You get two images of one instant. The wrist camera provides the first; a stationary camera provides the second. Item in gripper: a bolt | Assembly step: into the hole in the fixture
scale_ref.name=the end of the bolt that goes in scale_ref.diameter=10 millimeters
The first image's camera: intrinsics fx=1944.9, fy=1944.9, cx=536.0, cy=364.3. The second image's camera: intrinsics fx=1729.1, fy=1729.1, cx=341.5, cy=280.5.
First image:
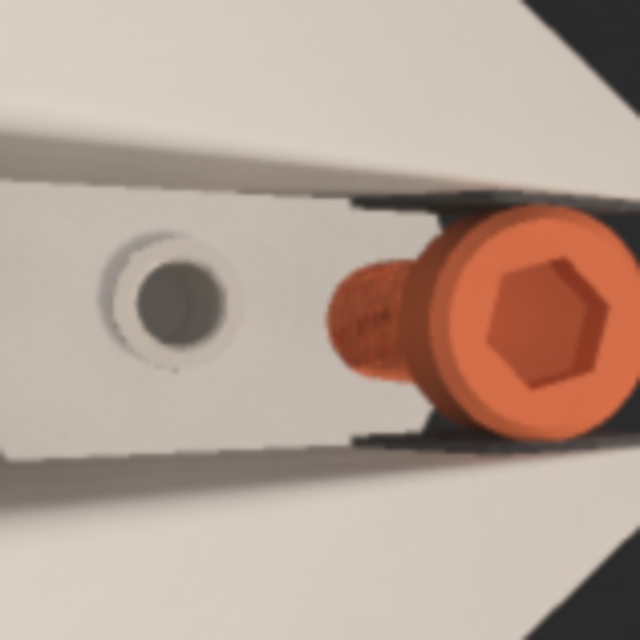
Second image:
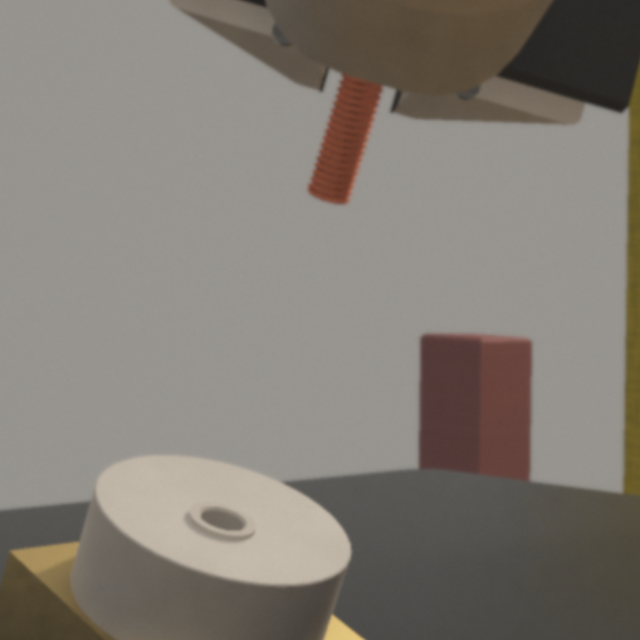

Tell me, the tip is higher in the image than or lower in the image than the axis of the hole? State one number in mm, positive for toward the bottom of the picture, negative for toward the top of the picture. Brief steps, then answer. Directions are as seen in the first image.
Tip at [381, 320], hole at [180, 303]
Gap along the axis ≈ 81.5 mm
Pushed straight in, it lands at [175, 319]
Its miss has a component of 15.3 px toward the bottom of the picture
Scale that way ≈ 8.19 px/mm
Offset = 15.3 / 8.19 = 1.9 mm
=> 1.9
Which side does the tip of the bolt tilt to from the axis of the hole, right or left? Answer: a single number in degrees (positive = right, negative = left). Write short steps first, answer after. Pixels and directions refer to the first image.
Tip at [381, 320]
30 mm back along its center line: [503, 322]
If it were straight, that would be at [515, 321]
The difference has a component of 12.0 px left
At about 13.46 px/mm, that's 12.0 / 13.46 = 0.9 mm
Its rear end leans asin(0.9 / 30) = 2° that way, so its tip points right
=> 2
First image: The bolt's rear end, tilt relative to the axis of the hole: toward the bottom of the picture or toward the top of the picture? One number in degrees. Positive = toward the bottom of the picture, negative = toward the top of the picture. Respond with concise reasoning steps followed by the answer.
Tip at [381, 320]
30 mm back along its center line: [503, 322]
If it were straight, that would be at [515, 321]
The difference has a component of 1.0 px toward the bottom of the picture
At about 14.48 px/mm, that's 1.0 / 14.48 = 0.1 mm
Its rear end leans asin(0.1 / 30) = 0° that way
=> 0
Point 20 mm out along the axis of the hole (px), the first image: [218, 302]
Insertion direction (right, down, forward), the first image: [-0.38, -0.02, 0.92]
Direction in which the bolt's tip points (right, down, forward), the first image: [-0.35, -0.03, 0.93]
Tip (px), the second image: [327, 196]
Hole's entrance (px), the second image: [222, 518]
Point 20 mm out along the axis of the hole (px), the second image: [245, 442]
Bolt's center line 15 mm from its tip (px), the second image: [347, 133]
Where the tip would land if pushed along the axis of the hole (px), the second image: [230, 521]
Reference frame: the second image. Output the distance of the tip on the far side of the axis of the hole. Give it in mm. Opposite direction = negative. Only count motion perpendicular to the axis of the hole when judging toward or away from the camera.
-0.5
